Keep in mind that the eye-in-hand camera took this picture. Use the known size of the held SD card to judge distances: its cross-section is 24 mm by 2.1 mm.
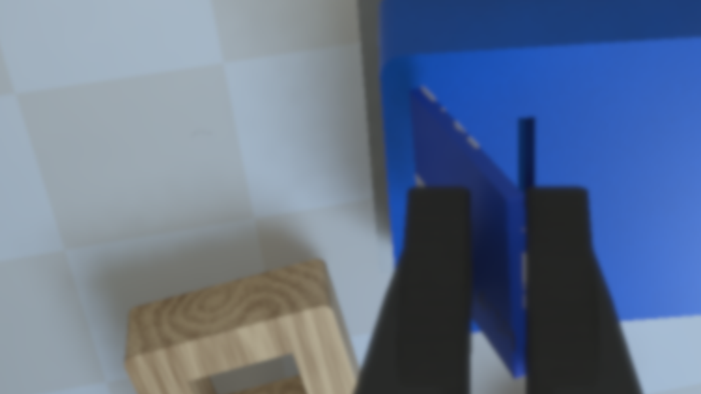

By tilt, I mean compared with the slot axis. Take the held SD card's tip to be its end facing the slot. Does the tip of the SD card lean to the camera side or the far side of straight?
It leans to the far side, by 7°.
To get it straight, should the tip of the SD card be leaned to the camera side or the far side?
Lean it 7° to the camera side.
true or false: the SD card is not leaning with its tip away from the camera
false
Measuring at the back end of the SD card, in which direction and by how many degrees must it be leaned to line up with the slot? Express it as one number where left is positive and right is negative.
+19°
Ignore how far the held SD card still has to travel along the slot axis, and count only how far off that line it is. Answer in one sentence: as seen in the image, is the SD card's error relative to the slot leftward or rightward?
Its error is leftward.
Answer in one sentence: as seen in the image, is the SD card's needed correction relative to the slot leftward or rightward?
Its needed correction is rightward.
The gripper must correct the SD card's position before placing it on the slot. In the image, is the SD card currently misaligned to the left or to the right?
To the left
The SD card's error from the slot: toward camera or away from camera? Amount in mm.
Toward camera, 8 mm.
